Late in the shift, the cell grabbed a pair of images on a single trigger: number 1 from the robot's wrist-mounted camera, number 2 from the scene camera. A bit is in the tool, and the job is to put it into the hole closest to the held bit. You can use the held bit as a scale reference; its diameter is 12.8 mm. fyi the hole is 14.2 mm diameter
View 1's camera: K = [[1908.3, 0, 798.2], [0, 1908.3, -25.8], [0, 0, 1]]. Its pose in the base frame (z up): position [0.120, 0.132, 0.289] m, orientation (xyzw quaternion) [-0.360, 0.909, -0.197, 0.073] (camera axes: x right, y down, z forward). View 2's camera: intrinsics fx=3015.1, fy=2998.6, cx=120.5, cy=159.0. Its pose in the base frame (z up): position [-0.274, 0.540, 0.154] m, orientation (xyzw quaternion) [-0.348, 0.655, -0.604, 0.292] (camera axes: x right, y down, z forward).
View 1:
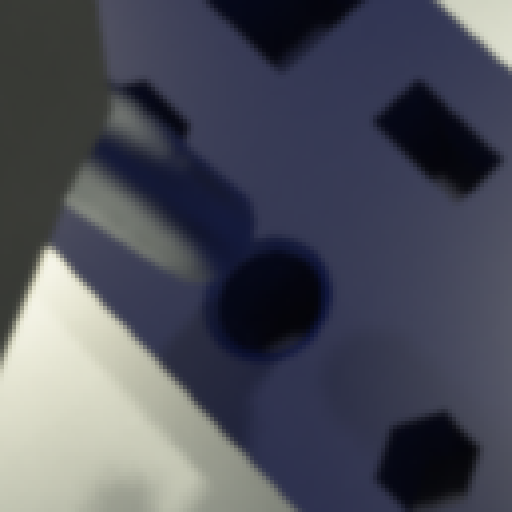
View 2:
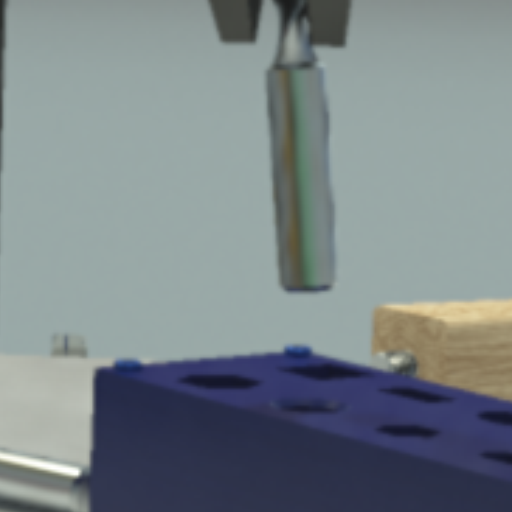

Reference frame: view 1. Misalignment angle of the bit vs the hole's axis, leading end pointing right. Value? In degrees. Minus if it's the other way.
+6

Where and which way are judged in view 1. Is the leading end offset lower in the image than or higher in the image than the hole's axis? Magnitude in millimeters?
higher, 2 mm

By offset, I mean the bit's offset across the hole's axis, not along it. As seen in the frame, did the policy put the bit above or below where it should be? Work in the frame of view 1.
Above
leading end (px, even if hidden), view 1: (207, 233)
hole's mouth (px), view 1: (268, 299)
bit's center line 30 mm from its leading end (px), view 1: (102, 153)
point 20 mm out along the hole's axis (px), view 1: (228, 257)
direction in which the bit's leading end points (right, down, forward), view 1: [0.10, 0.41, 0.91]
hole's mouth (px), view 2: (309, 405)
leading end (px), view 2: (309, 289)
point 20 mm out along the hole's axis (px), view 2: (314, 313)
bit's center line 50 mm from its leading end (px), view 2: (294, 56)
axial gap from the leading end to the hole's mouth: 25 mm
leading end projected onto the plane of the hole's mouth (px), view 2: (304, 403)
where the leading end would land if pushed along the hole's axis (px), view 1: (258, 286)
